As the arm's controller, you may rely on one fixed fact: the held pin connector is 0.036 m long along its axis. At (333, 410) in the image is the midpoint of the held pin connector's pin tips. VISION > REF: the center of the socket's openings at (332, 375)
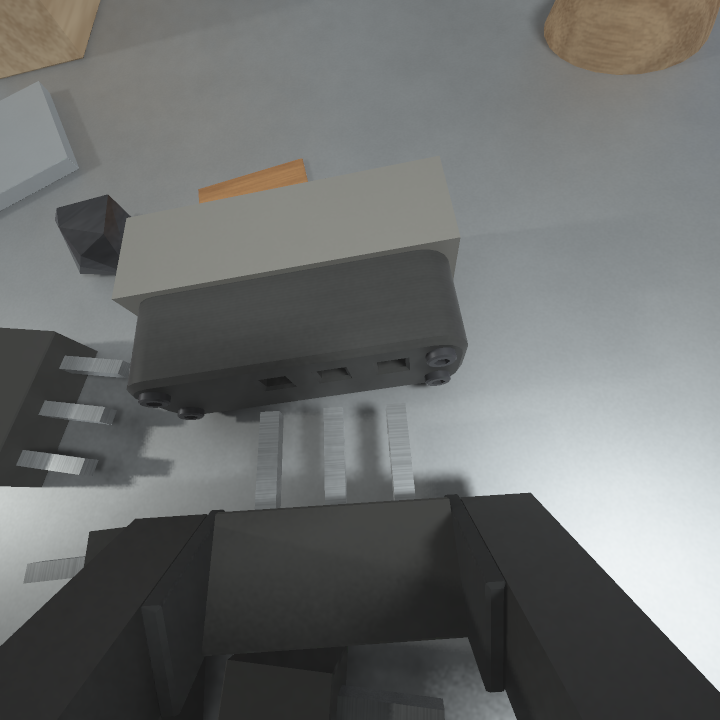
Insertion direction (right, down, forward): [-0.10, -0.93, 0.36]
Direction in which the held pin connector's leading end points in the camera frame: [-0.06, -0.92, 0.40]
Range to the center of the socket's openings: 7.0 cm
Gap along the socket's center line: 6.8 mm
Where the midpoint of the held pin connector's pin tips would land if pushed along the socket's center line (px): (331, 377)

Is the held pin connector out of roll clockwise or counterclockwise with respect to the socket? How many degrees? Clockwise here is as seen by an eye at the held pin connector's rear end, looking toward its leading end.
Clockwise, 7 degrees

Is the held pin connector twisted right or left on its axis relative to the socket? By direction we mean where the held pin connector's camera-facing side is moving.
Right

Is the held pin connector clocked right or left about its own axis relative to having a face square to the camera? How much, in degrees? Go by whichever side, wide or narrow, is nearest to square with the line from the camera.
Left, 5 degrees

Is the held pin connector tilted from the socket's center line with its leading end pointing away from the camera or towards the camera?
Away

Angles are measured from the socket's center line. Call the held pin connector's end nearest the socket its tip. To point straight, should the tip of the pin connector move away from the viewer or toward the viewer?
toward

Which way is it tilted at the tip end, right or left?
right

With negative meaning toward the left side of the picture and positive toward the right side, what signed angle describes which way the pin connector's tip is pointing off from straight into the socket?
+3°

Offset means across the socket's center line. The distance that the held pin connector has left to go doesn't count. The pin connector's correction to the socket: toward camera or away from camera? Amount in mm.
Toward camera, 1.0 mm.
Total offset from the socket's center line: 1.0 mm
